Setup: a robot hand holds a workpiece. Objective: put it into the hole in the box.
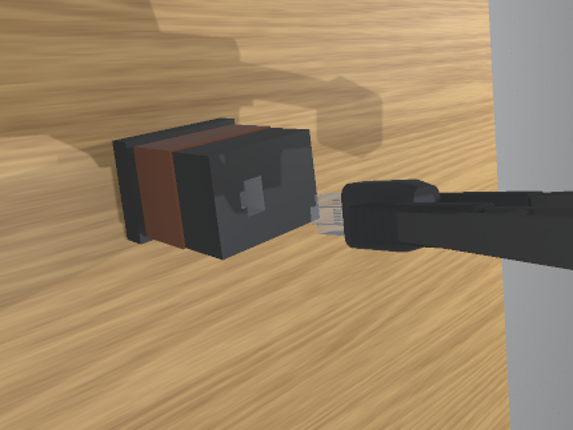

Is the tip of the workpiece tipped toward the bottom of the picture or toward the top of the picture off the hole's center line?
Down
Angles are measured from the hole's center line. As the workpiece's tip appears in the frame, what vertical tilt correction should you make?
Tip tilted up
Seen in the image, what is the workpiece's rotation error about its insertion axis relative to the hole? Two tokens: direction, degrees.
clockwise 9.1
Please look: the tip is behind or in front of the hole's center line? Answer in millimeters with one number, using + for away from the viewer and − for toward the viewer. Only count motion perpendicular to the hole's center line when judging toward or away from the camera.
2.5
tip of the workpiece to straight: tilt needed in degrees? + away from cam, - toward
-5.0°
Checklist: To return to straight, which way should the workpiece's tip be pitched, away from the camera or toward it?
The tip should be pitched 5.0° toward the camera.
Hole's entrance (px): (254, 195)
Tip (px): (324, 213)
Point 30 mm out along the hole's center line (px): (314, 206)
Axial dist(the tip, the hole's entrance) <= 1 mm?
No
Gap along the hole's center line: 32.0 mm
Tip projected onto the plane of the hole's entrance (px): (259, 200)
